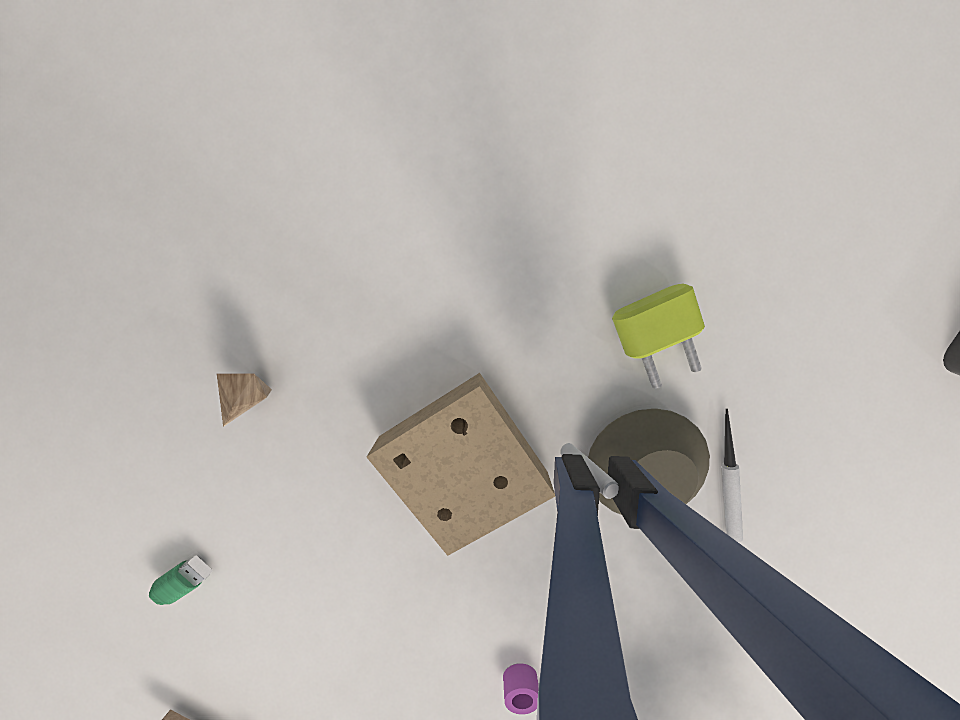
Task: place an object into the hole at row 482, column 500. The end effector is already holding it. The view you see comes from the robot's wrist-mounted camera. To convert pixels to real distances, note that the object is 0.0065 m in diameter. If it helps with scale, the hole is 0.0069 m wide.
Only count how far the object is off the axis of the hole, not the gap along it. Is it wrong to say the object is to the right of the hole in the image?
No
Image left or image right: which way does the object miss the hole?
Image right
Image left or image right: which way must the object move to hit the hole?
Image left
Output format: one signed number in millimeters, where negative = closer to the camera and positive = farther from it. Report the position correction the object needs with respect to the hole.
15
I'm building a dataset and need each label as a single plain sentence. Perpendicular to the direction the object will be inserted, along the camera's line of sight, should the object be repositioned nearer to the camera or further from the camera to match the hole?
It should be repositioned further from the camera.
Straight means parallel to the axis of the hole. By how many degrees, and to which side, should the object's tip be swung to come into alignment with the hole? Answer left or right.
16.0 degrees, right
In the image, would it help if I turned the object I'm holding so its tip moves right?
Yes
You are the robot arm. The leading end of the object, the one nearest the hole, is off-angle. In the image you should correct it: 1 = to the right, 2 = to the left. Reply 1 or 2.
1
